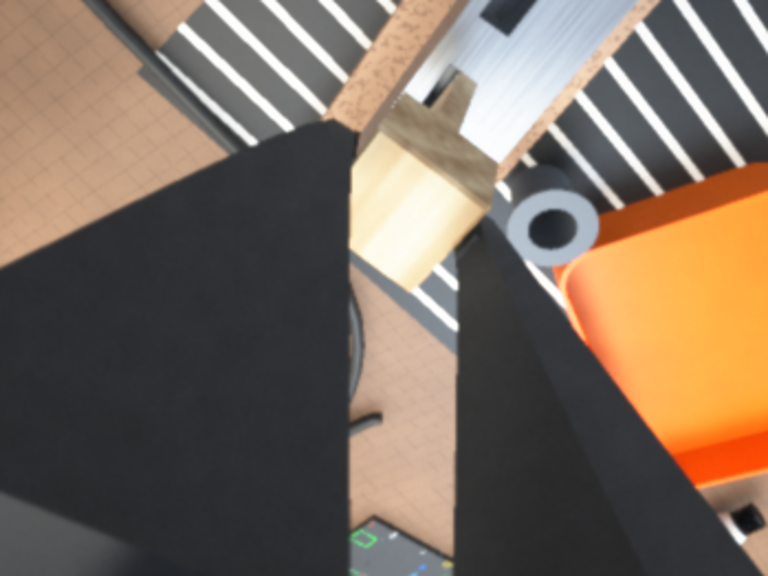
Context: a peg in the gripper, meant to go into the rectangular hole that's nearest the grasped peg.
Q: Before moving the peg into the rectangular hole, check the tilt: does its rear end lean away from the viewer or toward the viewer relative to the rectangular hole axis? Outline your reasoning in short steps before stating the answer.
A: Tip at [451, 99]
50 mm back along its center line: [424, 153]
If it were straight, that would be at [458, 169]
The difference has a component of 16.3 px toward the viewer
At about 3.41 px/mm, that's 16.3 / 3.41 = 4.8 mm
Its rear end leans asin(4.8 / 50) = 6° that way, so its tip points away from the viewer
Answer: toward
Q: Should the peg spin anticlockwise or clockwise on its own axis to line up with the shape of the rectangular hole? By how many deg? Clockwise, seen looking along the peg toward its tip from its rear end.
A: 1 degree anticlockwise
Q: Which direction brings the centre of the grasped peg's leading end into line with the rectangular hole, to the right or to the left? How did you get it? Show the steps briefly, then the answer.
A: Tip at [451, 99], rectangular hole at [441, 94]
Gap along the axis ≈ 12.1 mm
Pushed straight in, it lands at [450, 87]
Its miss has a component of 8.6 px to the right
Scale that way ≈ 2.83 px/mm
Offset = 8.6 / 2.83 = 3.0 mm
Answer: left
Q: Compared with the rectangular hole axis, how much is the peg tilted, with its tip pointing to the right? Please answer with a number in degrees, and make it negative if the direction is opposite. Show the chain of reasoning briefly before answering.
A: Tip at [451, 99]
50 mm back along its center line: [424, 153]
If it were straight, that would be at [458, 169]
The difference has a component of 31.7 px to the left
At about 3.84 px/mm, that's 31.7 / 3.84 = 8.3 mm
Its rear end leans asin(8.3 / 50) = 10° that way, so its tip points to the right
Answer: +10
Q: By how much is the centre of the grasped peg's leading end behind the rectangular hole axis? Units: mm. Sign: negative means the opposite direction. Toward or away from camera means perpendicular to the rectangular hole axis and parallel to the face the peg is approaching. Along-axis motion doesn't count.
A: -2.3
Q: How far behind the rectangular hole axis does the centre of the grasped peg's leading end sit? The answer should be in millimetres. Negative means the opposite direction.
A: -2.3
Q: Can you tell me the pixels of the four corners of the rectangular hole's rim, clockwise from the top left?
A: [450, 65], [467, 77], [433, 121], [416, 110]
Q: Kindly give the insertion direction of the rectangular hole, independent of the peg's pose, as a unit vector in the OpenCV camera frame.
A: [0.03, -0.45, 0.89]
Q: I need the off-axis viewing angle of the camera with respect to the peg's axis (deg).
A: 18
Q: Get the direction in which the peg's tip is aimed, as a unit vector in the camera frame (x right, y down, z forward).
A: [0.20, -0.37, 0.91]
